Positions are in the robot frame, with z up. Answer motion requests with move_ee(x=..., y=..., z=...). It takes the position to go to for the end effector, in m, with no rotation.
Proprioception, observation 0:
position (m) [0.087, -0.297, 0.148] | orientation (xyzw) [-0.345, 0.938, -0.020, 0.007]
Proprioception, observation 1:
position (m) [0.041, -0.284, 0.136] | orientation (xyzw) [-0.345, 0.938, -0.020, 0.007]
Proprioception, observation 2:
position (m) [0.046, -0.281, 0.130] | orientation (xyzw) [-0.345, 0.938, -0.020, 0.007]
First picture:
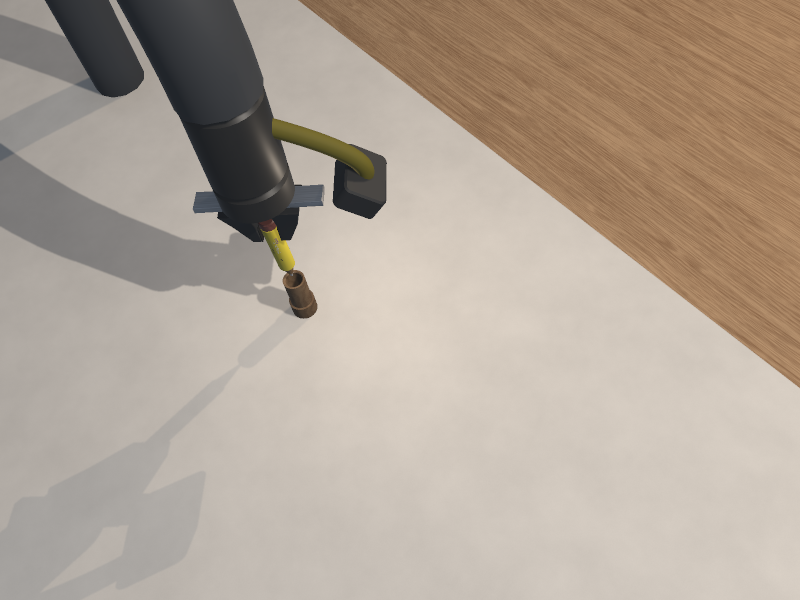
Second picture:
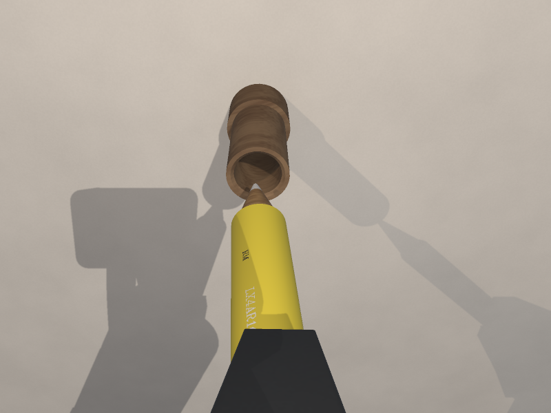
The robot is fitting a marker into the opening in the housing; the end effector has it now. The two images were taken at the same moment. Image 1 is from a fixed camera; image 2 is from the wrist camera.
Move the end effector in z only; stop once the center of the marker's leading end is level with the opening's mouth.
move_ee(x=0.046, y=-0.281, z=0.124)
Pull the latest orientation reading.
[-0.345, 0.938, -0.020, 0.007]
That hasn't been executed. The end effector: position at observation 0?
[0.087, -0.297, 0.148]
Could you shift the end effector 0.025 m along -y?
move_ee(x=0.046, y=-0.306, z=0.130)
